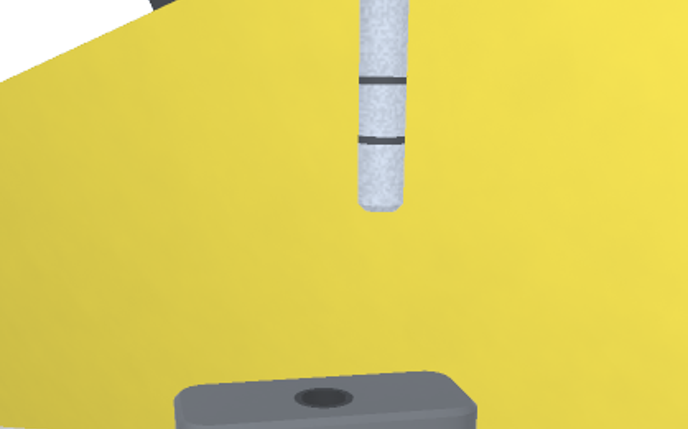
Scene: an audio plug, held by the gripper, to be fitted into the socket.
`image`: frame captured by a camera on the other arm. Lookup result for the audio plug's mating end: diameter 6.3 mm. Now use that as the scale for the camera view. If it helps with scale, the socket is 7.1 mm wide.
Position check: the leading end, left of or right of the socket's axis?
Right

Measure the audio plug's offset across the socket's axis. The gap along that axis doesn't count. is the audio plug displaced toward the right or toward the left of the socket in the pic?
toward the right

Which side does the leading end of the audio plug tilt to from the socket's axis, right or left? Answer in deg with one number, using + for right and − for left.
0.1

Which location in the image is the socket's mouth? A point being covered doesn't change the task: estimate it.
(323,397)

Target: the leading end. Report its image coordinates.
(380,210)

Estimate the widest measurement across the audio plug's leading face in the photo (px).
32 px

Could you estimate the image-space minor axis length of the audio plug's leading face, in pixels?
5 px

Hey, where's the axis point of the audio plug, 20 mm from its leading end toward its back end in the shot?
(383,56)

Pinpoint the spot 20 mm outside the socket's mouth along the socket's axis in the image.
(323,265)

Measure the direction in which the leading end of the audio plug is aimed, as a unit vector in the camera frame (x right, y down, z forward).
[-0.01, 0.93, 0.36]

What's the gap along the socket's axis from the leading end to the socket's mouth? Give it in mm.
28.0 mm

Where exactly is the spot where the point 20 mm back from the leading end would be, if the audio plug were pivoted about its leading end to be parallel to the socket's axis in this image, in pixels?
(383,56)

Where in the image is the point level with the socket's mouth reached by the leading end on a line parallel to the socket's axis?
(376,398)

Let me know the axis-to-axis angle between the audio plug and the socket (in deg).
0.3°
